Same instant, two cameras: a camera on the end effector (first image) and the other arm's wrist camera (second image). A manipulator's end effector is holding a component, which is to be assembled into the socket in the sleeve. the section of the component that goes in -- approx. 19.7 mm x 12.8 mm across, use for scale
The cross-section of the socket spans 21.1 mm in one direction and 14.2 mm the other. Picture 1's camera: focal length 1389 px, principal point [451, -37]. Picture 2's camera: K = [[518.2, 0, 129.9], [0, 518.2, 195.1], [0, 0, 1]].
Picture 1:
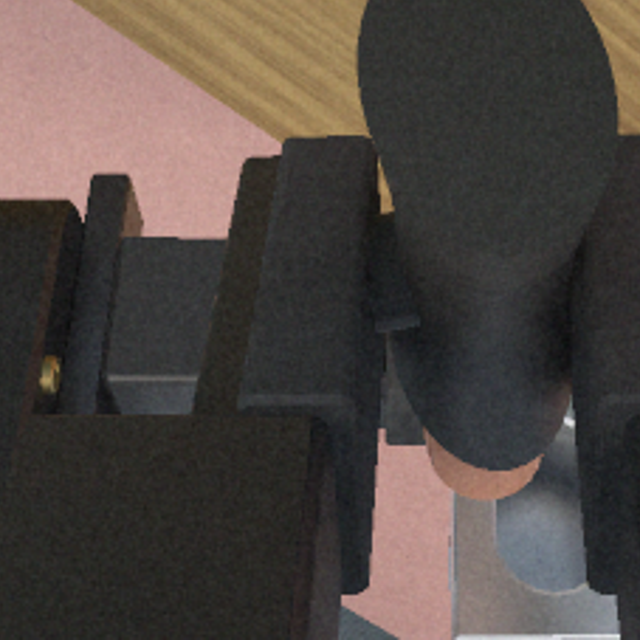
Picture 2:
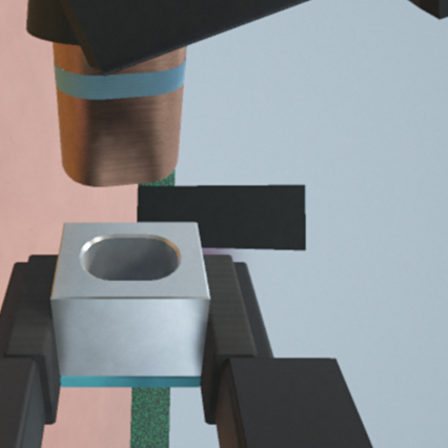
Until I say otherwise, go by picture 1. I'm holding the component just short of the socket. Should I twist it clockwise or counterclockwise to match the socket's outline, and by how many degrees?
Clockwise, 11 degrees.
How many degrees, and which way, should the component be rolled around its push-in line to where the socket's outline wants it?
11° clockwise.
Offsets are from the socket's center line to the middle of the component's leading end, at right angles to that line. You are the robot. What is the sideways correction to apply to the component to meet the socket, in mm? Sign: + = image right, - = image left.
+10.4 mm
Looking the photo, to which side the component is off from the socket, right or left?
Left
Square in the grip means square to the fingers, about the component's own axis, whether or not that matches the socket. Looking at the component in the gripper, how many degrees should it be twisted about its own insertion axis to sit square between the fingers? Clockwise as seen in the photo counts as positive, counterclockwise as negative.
12°
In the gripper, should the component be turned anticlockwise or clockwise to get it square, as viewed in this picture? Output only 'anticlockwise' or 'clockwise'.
clockwise
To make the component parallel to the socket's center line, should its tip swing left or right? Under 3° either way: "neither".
neither
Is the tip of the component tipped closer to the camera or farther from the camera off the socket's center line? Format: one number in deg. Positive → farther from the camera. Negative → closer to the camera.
1
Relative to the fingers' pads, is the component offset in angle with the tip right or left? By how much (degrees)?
Left, 1°
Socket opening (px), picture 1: [551, 501]
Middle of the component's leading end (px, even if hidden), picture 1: [478, 411]
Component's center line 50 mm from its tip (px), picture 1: [482, 212]
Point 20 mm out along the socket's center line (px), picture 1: [564, 452]
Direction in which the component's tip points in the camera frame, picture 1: [0.01, 0.59, 0.81]
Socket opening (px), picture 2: [130, 256]
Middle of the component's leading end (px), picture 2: [120, 164]
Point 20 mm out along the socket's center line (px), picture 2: [130, 179]
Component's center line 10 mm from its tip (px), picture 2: [120, 111]
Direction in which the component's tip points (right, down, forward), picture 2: [-0.01, 0.81, 0.59]
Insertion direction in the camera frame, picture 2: [0.00, 0.82, 0.57]
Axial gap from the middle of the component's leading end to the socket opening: 2.95 cm
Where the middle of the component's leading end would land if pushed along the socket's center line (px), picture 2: [122, 289]
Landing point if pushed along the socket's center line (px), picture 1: [470, 488]
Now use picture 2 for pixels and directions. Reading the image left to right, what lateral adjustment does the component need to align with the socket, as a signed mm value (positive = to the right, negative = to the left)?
+1.8 mm
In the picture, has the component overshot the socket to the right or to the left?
It has overshot to the left.
